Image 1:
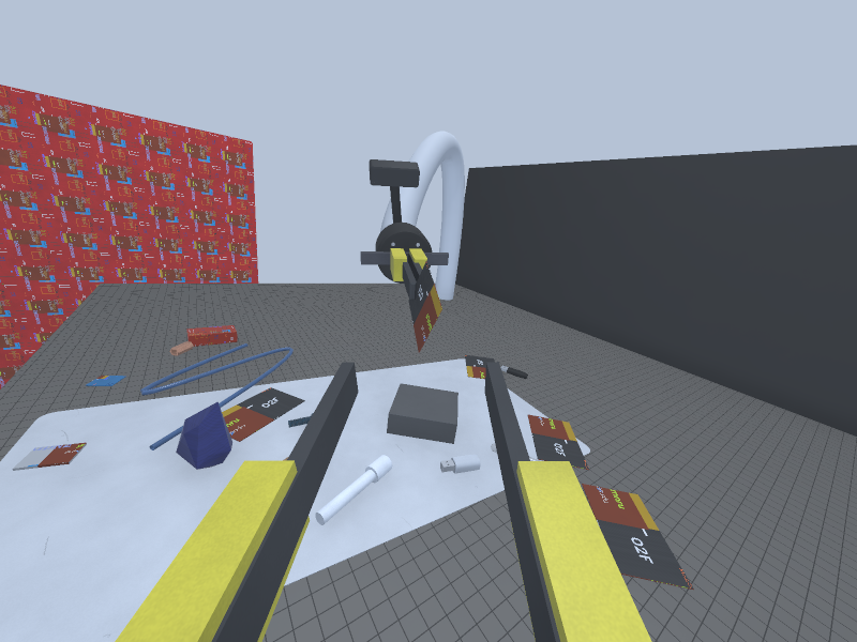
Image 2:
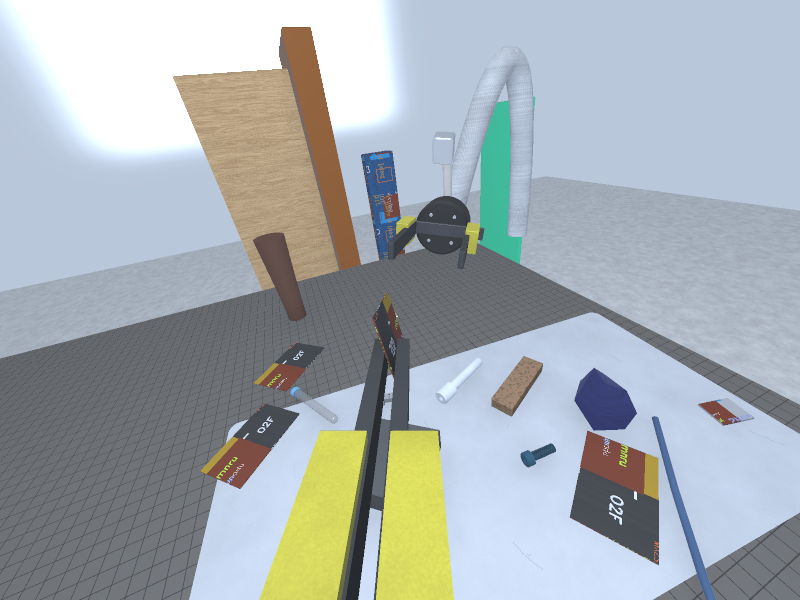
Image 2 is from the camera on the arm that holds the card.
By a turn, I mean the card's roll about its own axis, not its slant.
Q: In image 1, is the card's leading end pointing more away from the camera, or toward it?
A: toward

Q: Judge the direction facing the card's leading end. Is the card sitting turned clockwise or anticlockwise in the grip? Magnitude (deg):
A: 18 deg clockwise
